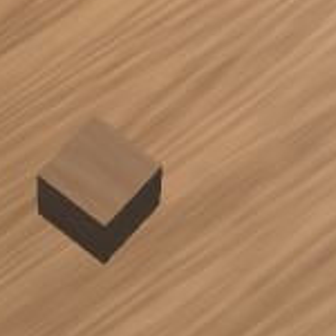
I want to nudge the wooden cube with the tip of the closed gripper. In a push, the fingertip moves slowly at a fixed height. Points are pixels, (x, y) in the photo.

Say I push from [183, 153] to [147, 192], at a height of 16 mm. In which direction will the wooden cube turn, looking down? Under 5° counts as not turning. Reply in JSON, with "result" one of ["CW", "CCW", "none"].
{"result": "CW"}
